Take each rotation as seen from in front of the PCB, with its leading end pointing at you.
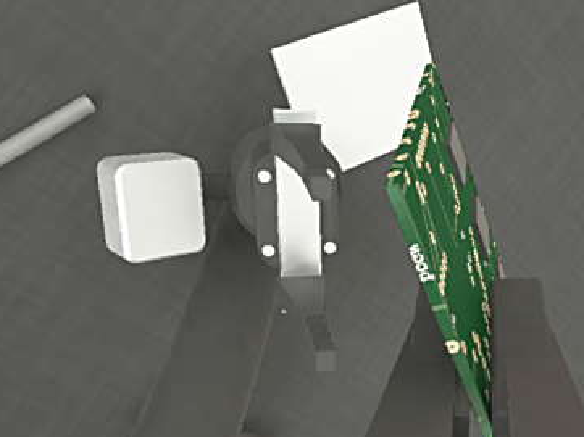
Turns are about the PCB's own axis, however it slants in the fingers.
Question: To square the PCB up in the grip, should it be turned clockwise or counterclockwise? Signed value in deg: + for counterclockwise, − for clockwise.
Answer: 17

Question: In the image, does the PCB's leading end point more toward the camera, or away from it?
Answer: away

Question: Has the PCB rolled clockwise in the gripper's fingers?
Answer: yes
